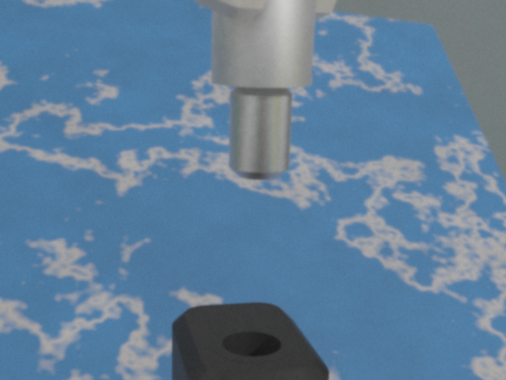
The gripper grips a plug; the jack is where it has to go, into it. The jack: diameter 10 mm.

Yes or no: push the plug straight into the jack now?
No. Move the plug 1.9 mm further from the camera. Then push it straight in.
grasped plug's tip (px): (258, 175)
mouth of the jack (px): (251, 343)
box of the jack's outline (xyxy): [222, 331, 281, 356]
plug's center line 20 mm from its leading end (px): (262, 42)
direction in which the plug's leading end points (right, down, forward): [-0.02, 0.96, 0.28]
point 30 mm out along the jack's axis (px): (257, 167)
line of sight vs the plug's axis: 79 deg
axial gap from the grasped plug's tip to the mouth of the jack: 29.1 mm
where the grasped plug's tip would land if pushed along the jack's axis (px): (253, 348)
